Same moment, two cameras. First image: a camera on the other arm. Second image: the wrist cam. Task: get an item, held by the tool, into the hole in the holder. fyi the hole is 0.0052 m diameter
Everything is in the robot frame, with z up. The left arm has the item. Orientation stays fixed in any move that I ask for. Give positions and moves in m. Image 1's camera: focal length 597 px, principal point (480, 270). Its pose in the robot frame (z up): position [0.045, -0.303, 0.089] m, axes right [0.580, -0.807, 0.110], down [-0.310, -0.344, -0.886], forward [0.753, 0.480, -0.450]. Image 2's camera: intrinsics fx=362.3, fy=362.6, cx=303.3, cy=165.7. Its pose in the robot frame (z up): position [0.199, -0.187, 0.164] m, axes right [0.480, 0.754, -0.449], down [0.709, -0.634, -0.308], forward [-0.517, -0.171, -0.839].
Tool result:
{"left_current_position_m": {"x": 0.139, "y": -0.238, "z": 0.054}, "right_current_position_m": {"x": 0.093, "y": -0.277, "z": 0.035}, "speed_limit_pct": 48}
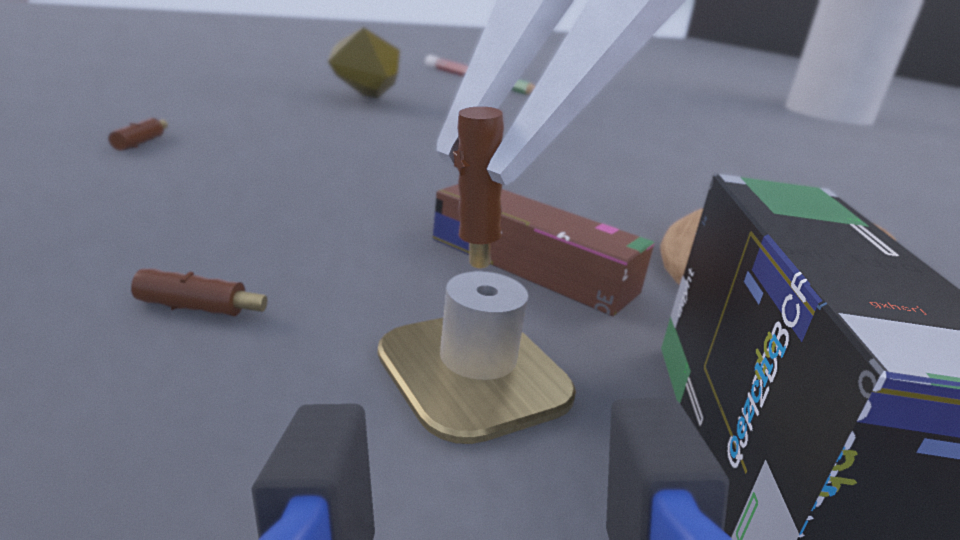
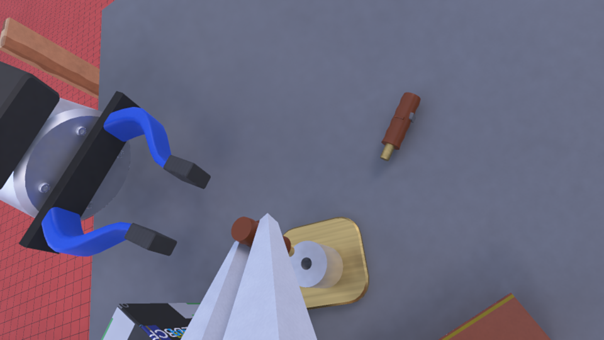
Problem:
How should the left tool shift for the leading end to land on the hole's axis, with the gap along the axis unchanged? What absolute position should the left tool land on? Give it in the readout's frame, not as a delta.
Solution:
{"x": 0.144, "y": -0.238, "z": 0.054}
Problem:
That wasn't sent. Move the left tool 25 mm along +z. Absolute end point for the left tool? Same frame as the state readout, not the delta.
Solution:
{"x": 0.139, "y": -0.238, "z": 0.079}
